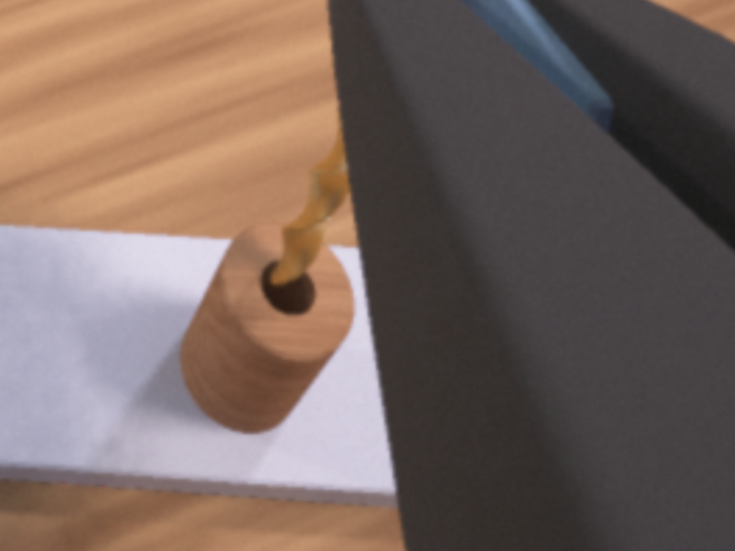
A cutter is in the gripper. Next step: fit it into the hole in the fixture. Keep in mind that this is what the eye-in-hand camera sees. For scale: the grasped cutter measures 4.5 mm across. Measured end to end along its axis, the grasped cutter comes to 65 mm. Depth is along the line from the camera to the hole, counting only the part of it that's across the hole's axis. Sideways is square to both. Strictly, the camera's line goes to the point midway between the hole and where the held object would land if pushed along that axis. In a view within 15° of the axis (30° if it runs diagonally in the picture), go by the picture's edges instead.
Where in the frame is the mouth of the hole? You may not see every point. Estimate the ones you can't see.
(287, 287)

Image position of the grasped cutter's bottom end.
(285, 272)

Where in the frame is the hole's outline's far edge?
(300, 266)

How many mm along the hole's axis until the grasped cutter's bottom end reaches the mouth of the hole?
1 mm

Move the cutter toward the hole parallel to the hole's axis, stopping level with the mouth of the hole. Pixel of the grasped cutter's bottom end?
(282, 277)

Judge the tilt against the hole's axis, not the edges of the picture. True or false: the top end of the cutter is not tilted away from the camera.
False

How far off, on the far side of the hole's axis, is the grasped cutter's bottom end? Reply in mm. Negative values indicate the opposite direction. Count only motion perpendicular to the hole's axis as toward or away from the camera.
1
